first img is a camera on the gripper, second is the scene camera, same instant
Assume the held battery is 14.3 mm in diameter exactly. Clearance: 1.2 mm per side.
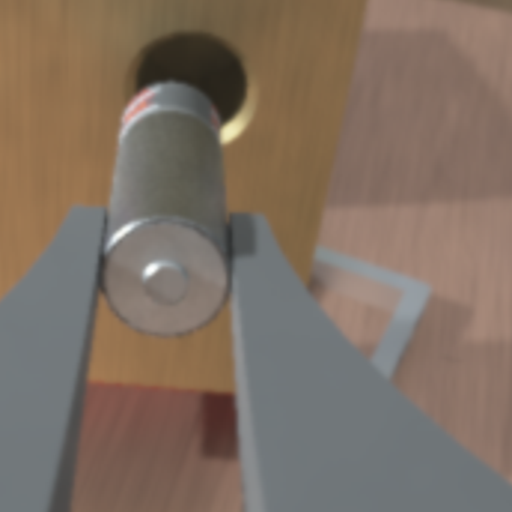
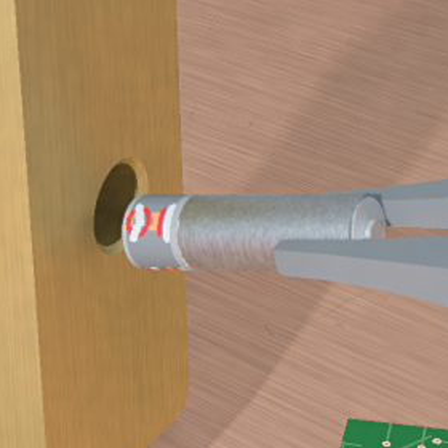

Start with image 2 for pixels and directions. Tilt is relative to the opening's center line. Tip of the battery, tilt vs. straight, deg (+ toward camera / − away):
-8°
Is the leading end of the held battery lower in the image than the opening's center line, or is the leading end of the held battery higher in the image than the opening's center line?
Lower
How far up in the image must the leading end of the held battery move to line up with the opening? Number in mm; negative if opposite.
+3.8
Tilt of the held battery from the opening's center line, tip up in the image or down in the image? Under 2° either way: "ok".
Down
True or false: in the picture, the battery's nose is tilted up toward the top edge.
False
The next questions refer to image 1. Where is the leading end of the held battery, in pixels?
(171, 131)
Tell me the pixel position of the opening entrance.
(191, 92)
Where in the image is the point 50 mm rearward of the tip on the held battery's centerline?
(165, 280)
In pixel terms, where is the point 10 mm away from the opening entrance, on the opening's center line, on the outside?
(189, 129)
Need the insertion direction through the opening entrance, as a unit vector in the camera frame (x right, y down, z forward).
[-0.02, -0.66, 0.75]
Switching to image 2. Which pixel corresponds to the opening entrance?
(121, 206)
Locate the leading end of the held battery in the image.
(142, 231)
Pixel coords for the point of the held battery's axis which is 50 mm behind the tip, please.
(370, 233)
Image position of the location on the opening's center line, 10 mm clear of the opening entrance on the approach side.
(164, 217)
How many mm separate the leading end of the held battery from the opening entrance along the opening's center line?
6.3 mm
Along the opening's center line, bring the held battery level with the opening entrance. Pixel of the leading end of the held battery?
(115, 224)
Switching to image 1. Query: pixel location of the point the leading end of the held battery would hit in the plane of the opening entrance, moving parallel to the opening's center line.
(172, 108)
